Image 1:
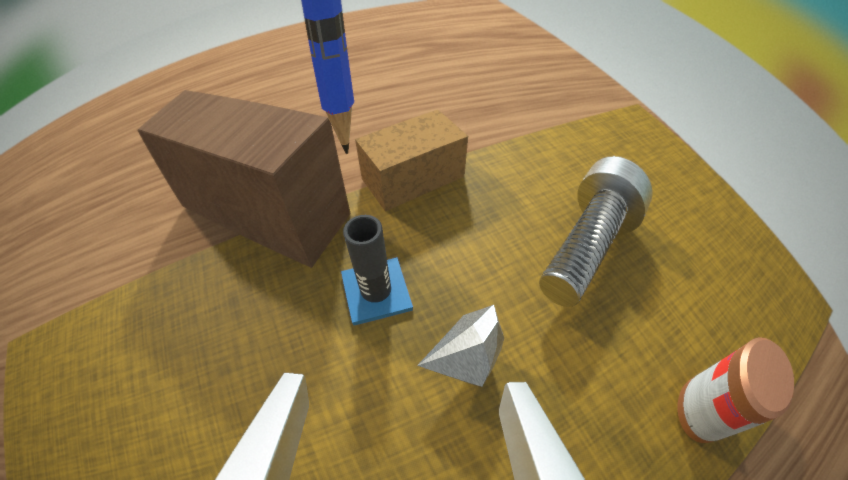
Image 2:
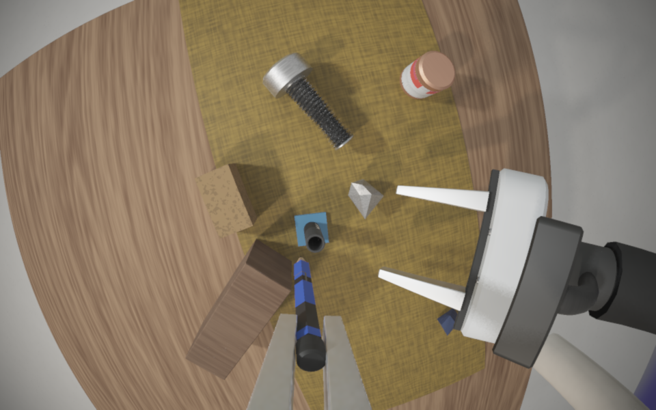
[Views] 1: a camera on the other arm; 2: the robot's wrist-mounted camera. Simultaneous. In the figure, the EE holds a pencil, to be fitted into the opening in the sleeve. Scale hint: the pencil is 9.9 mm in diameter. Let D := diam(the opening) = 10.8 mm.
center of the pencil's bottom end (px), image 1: [346, 153]
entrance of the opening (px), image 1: [362, 229]
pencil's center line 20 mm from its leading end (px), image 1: [337, 102]
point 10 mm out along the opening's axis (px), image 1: [358, 210]
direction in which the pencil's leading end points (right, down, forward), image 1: [0.00, 0.60, 0.80]
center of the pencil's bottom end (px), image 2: [300, 256]
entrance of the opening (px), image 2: [315, 243]
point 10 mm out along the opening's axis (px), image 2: [316, 247]
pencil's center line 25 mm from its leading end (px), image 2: [302, 271]
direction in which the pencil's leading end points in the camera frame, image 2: [-0.11, -0.16, 0.98]
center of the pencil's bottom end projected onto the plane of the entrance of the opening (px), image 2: [299, 245]
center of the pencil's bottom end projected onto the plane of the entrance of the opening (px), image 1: [357, 206]

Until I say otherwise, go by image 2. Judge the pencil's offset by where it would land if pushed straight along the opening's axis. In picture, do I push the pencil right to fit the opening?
Yes
